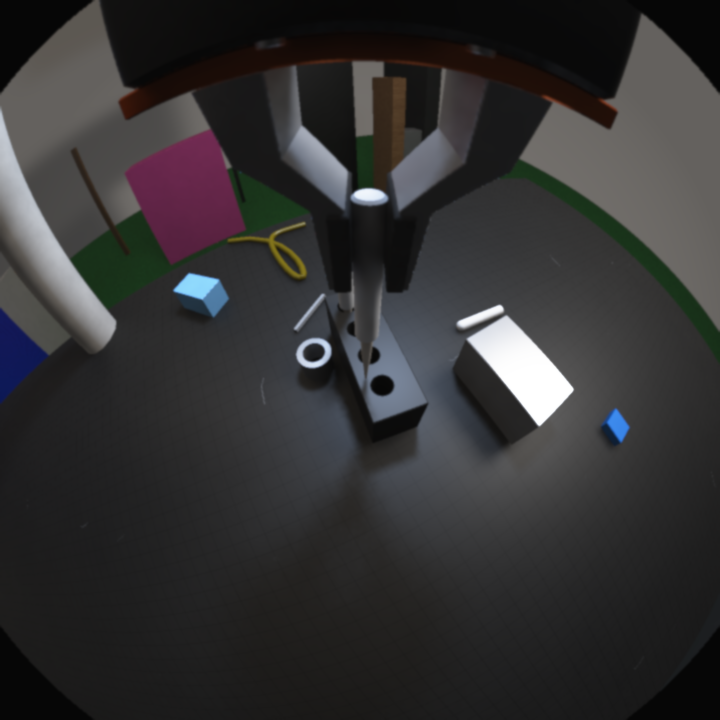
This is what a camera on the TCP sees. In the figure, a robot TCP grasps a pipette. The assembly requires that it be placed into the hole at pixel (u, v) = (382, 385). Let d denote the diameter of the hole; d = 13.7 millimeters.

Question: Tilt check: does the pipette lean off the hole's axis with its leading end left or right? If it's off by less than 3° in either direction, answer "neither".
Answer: neither

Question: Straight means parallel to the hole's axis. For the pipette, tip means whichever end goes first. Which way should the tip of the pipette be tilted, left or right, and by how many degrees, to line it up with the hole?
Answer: Right, 2 degrees

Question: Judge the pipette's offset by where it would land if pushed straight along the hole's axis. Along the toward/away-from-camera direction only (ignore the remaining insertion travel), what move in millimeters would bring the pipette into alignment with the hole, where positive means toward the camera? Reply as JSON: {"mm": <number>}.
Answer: {"mm": 4}

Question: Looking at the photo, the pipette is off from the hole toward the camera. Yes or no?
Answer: No
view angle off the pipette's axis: 29°
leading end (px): (365, 377)
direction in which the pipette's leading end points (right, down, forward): [0.01, 0.53, 0.85]
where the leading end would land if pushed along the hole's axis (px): (365, 378)
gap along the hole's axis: 1 mm
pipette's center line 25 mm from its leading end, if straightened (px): (364, 353)
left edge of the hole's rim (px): (370, 385)

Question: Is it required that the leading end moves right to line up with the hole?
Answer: yes
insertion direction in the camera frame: [0.03, 0.53, 0.85]
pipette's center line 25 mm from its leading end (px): (366, 353)
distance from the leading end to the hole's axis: 10 mm
